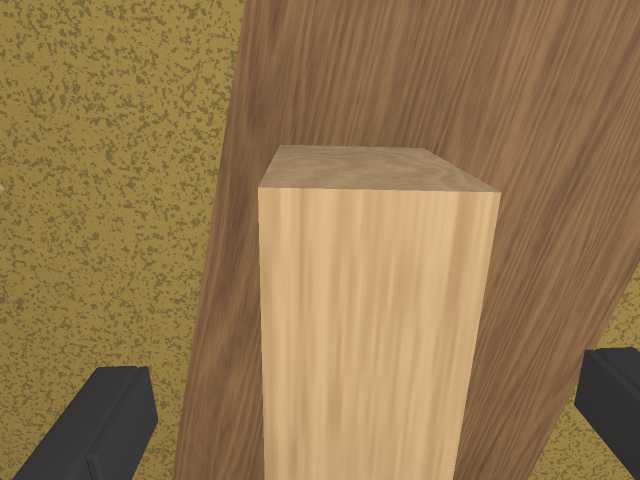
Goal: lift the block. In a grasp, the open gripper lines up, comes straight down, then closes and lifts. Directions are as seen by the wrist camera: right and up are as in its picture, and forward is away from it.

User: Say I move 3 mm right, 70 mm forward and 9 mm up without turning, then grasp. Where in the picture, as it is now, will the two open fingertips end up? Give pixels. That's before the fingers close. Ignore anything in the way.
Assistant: (232, 304) and (478, 295)

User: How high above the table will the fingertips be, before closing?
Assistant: 45 mm

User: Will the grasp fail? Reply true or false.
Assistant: false
